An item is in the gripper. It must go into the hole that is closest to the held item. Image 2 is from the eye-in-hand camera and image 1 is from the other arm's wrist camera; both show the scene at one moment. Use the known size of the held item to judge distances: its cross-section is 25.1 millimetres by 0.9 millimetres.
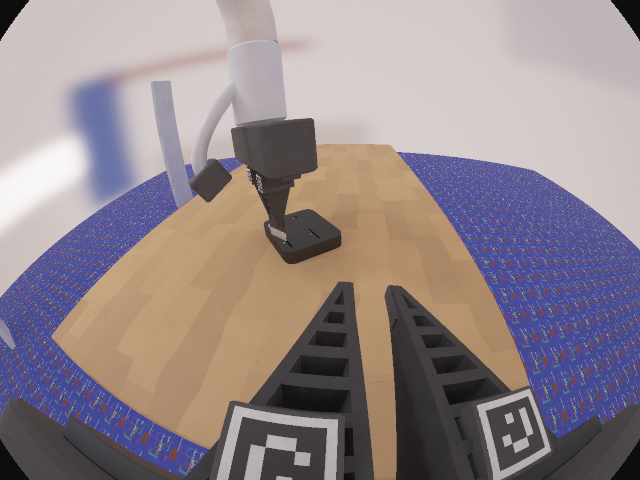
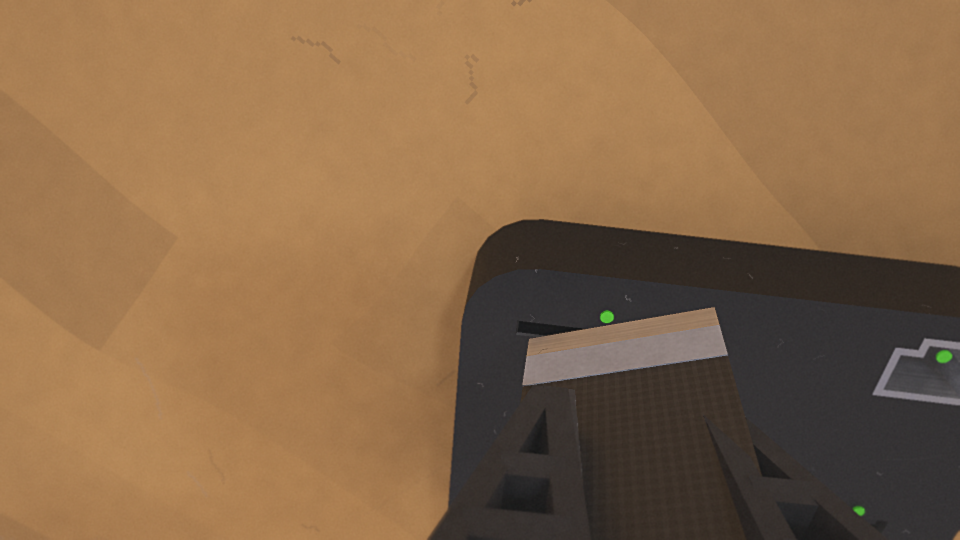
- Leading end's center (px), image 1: (278, 237)
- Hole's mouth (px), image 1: (287, 242)
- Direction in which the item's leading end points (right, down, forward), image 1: [0.03, 0.82, 0.57]
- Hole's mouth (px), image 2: (602, 337)
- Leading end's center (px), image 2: (618, 326)
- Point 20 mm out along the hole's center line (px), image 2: (611, 430)
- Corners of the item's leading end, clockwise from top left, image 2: (530, 338), (713, 307), (714, 313), (531, 344)
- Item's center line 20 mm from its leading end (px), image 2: (624, 431)
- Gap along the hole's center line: 10 mm
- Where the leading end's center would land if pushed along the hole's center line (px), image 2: (613, 288)
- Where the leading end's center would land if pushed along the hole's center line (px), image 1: (280, 244)

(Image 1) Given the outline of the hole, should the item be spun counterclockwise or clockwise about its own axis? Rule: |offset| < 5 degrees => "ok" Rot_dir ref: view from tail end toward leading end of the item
Clockwise

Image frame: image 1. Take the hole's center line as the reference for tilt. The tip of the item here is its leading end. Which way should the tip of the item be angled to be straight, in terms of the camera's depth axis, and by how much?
Toward the camera, 3°

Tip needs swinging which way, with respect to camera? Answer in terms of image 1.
Toward the camera.

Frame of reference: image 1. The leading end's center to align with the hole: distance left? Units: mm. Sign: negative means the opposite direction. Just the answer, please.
-9

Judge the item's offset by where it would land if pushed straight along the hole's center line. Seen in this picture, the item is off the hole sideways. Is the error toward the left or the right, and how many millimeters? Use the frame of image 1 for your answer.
Toward the left, 9 mm

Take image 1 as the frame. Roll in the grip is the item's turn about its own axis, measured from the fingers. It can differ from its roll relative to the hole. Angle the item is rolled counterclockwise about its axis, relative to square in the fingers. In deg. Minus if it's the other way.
22

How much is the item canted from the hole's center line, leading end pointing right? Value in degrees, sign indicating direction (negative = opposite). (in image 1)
-1

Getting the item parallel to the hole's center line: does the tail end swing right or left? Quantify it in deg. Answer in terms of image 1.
1 degree left

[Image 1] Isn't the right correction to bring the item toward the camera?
No

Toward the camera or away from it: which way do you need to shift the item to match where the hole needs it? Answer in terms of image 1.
Away
